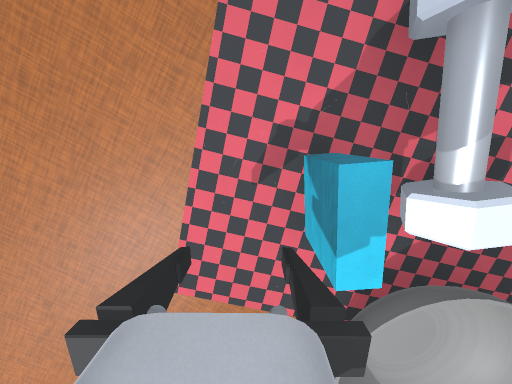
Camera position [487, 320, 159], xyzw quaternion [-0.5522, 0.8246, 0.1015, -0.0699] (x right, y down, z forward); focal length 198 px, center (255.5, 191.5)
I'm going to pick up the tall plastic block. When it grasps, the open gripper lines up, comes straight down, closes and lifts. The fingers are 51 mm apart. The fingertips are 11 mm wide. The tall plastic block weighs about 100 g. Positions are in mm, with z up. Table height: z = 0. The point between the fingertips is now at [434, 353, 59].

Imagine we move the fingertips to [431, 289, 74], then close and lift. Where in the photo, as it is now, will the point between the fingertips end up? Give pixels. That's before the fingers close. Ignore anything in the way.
[363, 230]

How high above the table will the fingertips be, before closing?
74 mm

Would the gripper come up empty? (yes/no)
yes

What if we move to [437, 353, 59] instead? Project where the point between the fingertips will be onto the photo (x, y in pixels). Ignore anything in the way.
[234, 250]

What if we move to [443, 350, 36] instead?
[239, 222]

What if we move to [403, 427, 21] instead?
[174, 290]
